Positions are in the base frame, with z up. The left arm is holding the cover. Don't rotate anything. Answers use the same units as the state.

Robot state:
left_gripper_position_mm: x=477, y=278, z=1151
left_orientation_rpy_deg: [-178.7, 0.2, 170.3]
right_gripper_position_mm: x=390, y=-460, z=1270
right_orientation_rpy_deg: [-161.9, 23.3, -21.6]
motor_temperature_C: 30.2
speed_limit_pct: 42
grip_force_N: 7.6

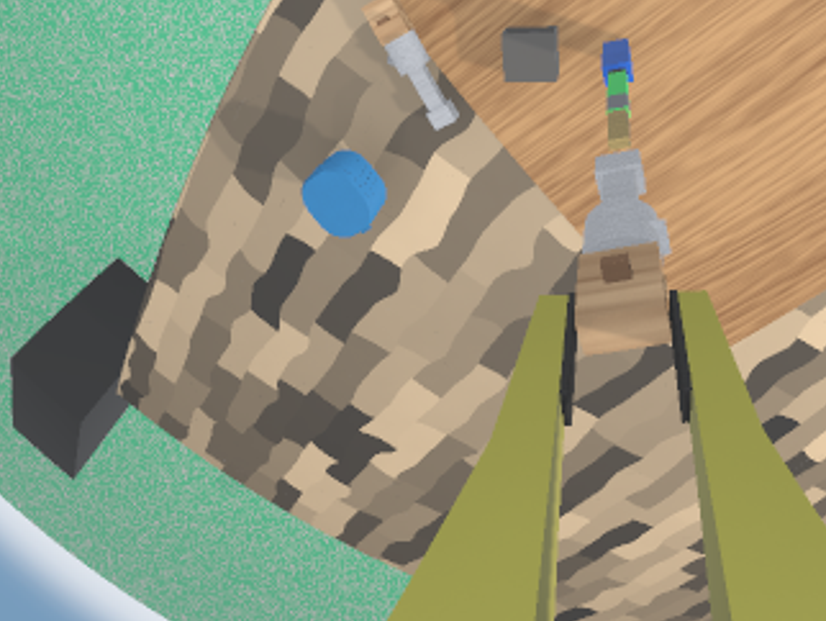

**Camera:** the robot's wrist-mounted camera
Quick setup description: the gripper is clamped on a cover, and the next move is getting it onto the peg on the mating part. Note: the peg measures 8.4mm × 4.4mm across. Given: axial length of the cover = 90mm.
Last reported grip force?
7.6 N
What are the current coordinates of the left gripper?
x=477, y=278, z=1151
